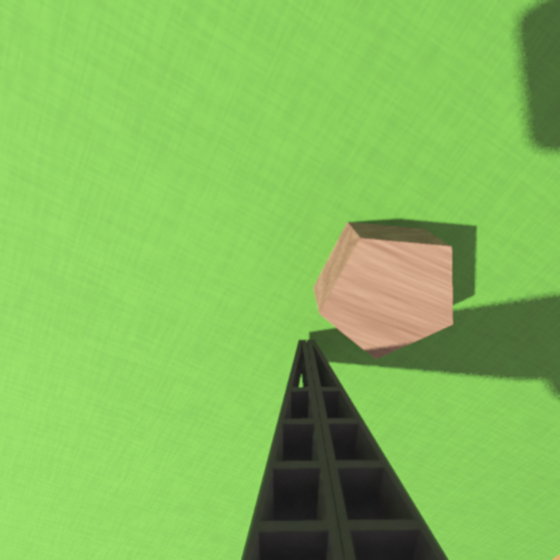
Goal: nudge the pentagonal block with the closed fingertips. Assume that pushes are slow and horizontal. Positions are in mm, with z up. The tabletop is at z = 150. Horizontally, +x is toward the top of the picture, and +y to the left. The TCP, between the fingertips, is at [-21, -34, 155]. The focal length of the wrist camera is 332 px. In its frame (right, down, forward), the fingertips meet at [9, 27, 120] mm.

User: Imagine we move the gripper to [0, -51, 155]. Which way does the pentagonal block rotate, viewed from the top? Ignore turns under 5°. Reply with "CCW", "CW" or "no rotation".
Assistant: no rotation

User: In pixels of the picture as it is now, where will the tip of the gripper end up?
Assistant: [357, 302]

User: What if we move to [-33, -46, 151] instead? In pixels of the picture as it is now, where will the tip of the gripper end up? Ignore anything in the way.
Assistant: [333, 372]

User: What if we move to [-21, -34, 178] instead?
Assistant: [312, 401]
